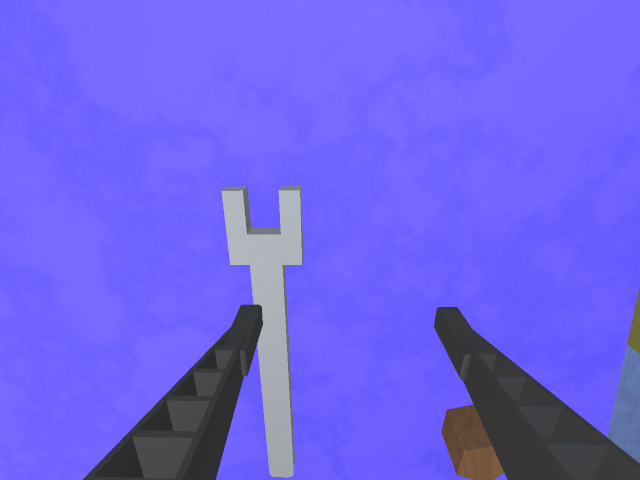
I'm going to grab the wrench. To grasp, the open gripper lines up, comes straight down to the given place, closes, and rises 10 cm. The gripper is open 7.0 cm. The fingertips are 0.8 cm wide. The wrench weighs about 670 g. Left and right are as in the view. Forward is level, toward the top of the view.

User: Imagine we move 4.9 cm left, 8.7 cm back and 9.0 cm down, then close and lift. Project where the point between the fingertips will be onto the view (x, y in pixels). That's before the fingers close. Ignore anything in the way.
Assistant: (273, 343)

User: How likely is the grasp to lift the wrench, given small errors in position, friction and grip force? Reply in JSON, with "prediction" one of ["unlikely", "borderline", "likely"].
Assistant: {"prediction": "likely"}
